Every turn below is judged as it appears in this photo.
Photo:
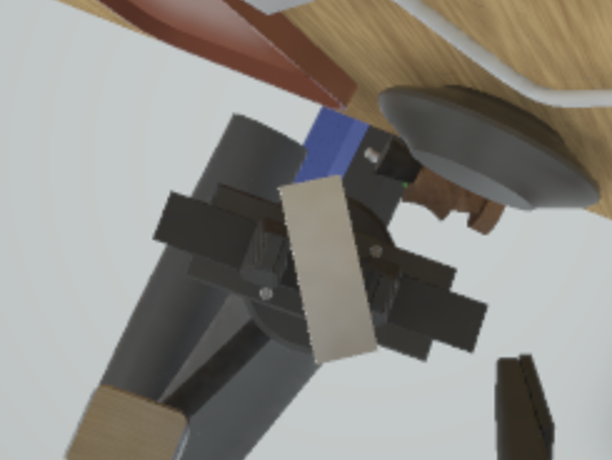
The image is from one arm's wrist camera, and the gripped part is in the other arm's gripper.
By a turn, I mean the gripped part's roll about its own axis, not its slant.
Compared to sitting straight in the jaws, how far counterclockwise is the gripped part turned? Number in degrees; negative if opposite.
32
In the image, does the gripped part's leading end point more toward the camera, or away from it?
toward
